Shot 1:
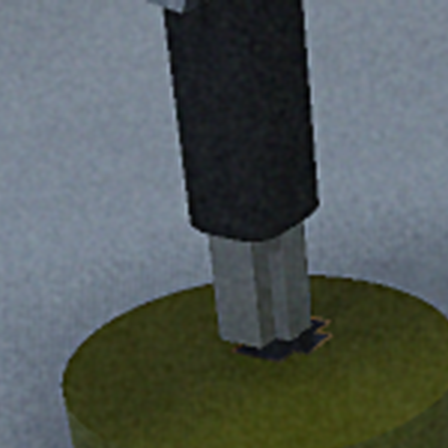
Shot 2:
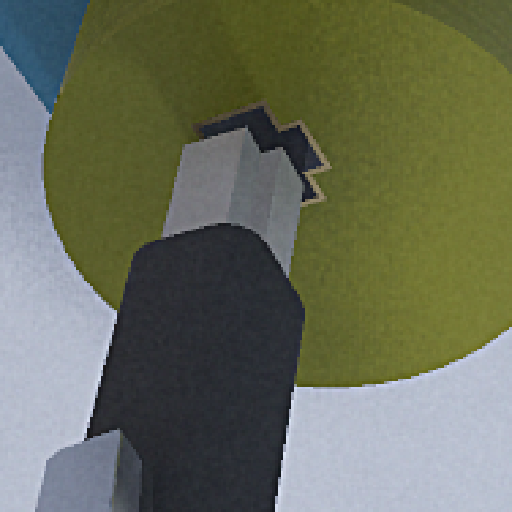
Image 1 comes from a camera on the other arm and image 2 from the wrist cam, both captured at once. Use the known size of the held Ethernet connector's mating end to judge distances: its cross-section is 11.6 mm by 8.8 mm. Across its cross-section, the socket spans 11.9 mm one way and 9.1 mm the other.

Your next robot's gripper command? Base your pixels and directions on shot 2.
Roll the held Ethernet connector 2° counterclockwise, as seen from its rear end. Move the held Ethernet connector 1 mm right and 1 mm towards the camera. Then push it straight in.
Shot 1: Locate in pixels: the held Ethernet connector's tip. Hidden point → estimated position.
[266, 326]
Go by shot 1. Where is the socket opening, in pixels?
[281, 336]
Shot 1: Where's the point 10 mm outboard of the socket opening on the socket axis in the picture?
[274, 265]
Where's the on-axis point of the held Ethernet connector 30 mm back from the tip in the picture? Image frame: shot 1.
[243, 98]
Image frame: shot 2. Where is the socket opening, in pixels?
[259, 162]
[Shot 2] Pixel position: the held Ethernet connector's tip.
[242, 179]
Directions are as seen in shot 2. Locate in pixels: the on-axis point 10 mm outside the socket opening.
[245, 232]
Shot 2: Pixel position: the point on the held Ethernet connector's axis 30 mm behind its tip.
[194, 407]
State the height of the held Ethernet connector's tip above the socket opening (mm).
1 mm
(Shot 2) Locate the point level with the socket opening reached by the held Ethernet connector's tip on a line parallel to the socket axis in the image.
[243, 171]
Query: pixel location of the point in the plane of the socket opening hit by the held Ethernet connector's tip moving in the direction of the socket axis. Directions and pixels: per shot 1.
[267, 335]
